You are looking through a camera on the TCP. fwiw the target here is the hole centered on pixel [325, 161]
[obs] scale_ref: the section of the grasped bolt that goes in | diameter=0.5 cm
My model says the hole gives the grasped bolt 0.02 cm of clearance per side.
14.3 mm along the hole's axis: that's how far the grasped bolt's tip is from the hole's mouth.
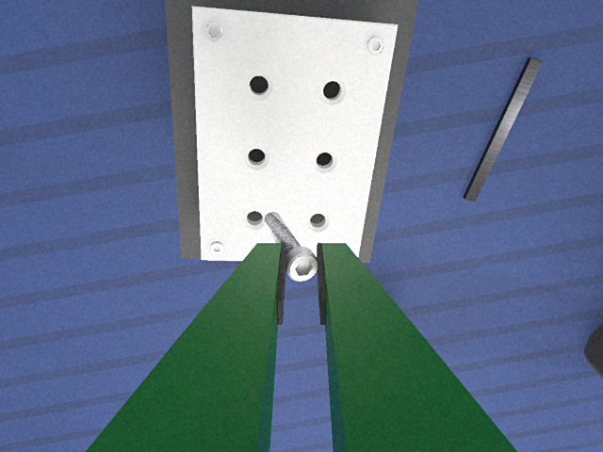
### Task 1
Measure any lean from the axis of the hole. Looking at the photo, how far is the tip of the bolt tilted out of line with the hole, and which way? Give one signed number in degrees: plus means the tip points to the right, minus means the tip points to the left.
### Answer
-14.6°
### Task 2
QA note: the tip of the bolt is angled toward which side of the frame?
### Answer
Left
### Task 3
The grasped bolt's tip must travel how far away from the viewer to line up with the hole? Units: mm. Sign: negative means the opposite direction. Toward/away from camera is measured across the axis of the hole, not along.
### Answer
-8.6
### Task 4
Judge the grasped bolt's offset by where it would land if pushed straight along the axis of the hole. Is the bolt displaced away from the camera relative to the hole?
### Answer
Yes
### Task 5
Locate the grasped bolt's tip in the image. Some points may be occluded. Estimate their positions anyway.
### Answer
[271, 219]
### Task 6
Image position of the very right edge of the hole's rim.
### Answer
[333, 160]
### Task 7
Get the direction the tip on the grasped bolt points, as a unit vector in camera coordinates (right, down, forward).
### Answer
[-0.33, -0.43, 0.84]
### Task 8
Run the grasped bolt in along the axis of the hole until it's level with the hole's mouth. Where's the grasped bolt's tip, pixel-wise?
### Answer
[271, 198]
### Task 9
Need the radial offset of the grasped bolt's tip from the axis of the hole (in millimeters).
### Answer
20.5
